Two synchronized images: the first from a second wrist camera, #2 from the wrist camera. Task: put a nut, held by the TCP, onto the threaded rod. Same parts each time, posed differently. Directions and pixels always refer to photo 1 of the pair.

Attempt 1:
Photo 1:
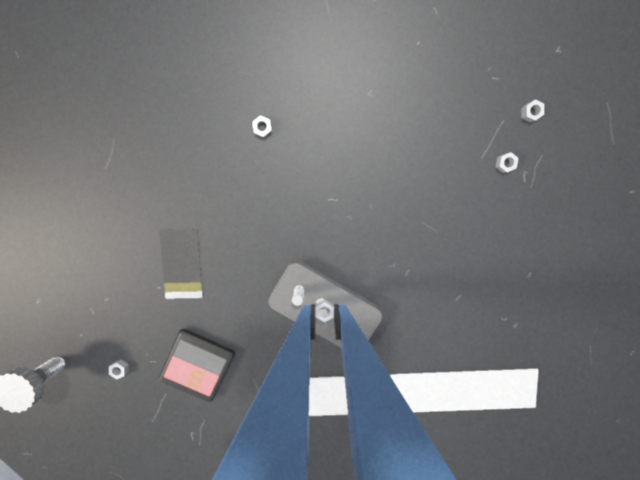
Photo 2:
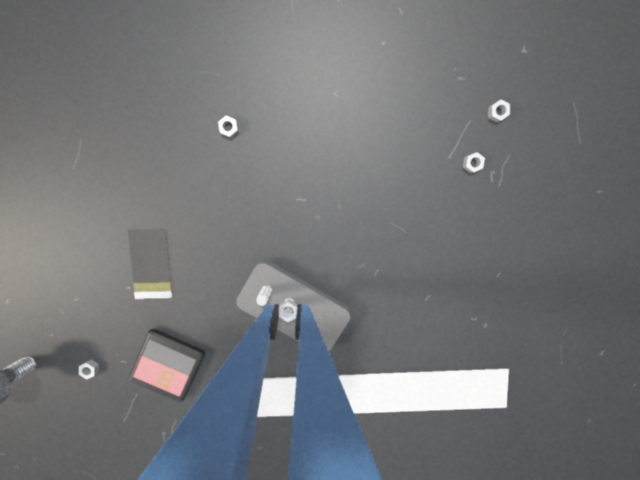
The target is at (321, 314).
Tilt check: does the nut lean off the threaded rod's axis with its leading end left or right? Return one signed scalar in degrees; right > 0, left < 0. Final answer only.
2
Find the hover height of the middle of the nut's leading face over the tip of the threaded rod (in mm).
0.3

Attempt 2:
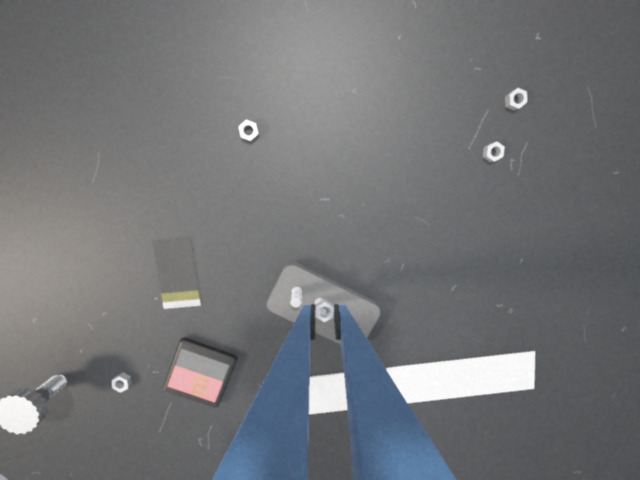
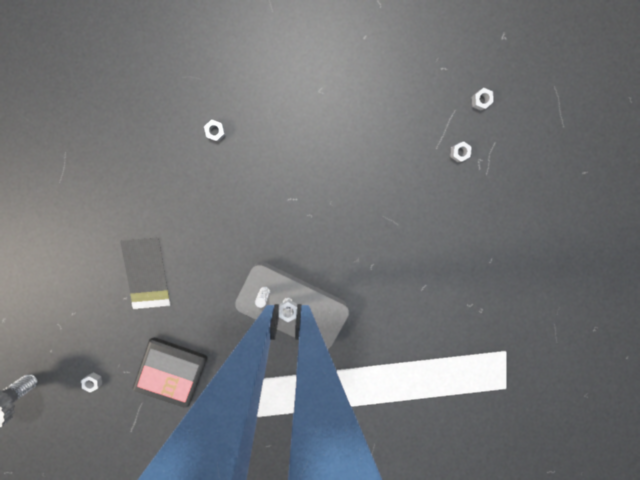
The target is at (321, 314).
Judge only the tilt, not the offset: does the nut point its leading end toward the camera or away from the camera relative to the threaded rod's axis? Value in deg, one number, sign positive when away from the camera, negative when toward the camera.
1
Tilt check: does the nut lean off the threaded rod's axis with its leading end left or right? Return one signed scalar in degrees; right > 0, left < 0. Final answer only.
2
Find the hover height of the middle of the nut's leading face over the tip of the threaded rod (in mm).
1.8

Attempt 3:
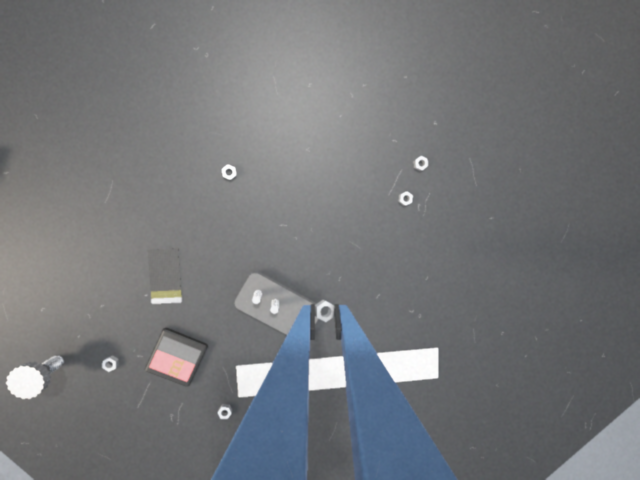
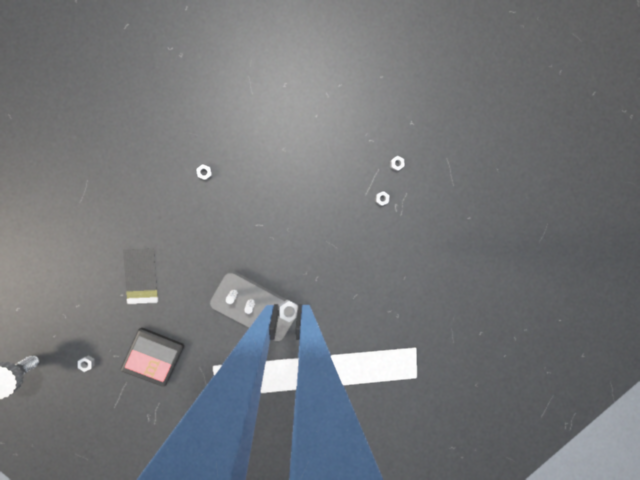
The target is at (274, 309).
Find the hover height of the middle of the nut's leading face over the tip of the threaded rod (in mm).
66.0
